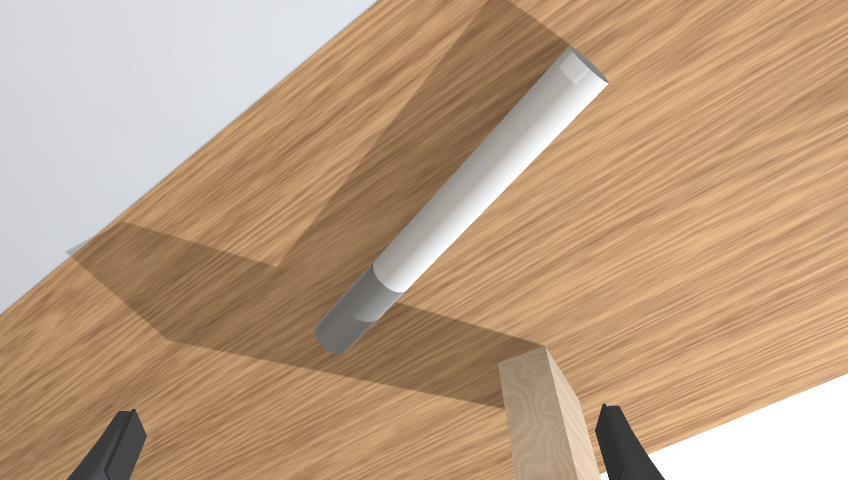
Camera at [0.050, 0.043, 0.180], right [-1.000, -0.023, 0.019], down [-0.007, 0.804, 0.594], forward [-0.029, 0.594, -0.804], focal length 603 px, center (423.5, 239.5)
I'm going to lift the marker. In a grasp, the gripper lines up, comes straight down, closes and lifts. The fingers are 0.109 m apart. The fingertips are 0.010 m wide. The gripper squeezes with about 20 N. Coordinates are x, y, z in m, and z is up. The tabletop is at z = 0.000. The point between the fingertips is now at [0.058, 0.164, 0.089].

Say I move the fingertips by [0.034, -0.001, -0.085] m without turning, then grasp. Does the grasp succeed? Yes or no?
No

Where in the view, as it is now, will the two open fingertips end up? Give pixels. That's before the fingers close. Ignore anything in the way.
[130, 215] and [443, 214]

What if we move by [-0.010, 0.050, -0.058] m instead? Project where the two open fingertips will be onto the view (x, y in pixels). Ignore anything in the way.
[262, 376] and [560, 373]
